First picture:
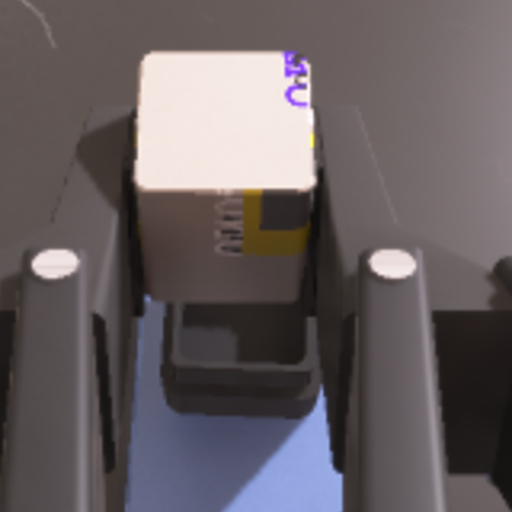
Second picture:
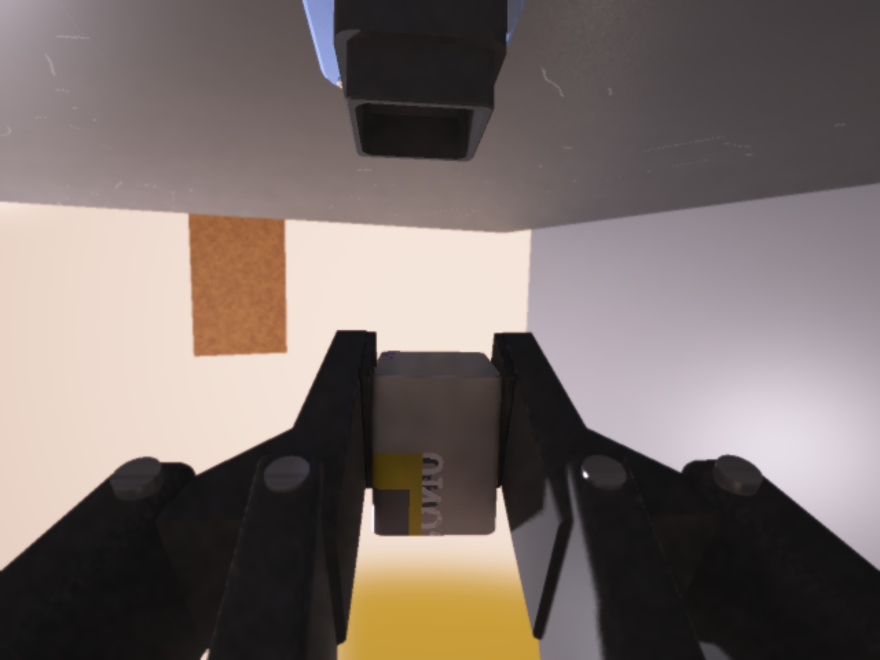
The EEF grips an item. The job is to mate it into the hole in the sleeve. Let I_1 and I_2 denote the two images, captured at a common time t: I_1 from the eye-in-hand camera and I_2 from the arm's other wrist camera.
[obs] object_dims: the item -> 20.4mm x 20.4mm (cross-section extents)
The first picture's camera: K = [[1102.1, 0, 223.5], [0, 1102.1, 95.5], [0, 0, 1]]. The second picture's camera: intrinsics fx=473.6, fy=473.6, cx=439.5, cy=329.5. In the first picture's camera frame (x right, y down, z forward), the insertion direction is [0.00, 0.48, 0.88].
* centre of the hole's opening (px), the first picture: [244, 299]
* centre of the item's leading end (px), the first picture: [223, 235]
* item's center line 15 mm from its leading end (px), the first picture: [224, 173]
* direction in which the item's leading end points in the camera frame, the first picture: [0.00, 0.62, 0.79]
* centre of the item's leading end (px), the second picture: [435, 362]
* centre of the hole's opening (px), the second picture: [417, 134]
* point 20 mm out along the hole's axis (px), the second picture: [416, 242]
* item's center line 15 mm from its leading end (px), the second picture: [433, 444]
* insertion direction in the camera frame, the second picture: [0.01, -1.00, 0.02]
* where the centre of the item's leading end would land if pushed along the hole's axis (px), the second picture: [437, 124]
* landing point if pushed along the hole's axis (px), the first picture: [223, 325]
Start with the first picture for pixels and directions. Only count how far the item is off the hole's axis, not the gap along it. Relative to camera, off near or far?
Near
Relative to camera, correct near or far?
Far
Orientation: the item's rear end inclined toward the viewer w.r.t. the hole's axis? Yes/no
no
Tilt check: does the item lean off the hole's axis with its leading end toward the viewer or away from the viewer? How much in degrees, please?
10° toward
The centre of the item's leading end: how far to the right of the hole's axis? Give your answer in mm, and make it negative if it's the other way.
-3.4
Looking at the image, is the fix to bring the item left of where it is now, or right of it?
The fix is to bring it right.
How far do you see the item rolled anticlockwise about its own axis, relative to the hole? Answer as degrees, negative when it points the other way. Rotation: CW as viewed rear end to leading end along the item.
2
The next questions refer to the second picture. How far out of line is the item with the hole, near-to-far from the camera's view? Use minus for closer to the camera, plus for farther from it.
-4.4 mm
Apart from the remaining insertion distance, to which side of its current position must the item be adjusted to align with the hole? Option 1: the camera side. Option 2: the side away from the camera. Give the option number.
2
